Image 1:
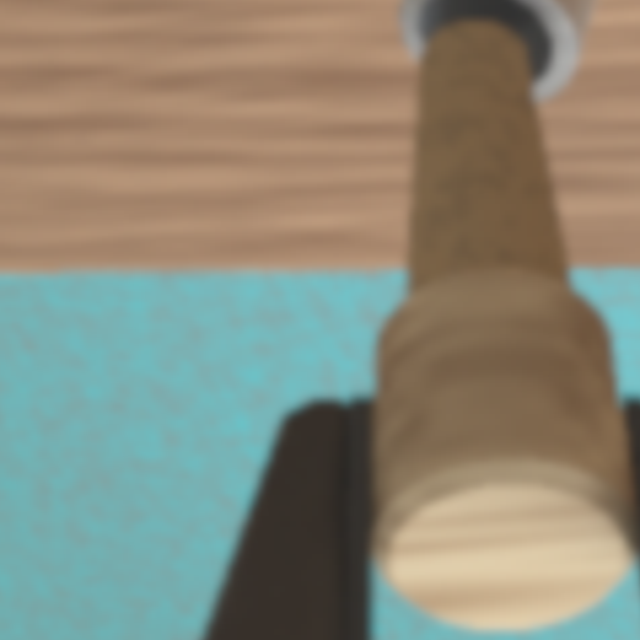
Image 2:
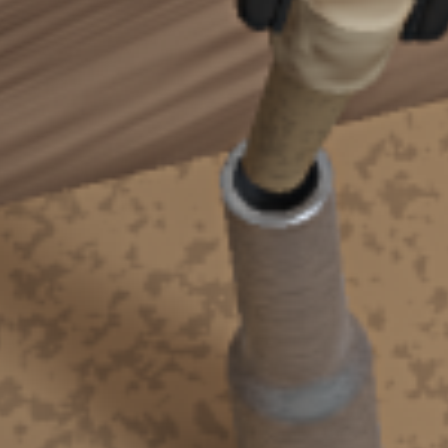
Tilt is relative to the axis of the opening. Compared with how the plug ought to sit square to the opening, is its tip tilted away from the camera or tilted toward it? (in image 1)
Away from the camera

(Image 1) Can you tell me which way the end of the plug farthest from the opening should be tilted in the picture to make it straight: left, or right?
Left

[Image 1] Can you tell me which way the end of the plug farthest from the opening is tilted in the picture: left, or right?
Right

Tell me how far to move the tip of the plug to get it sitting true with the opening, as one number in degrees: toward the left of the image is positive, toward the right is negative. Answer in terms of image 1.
-18°
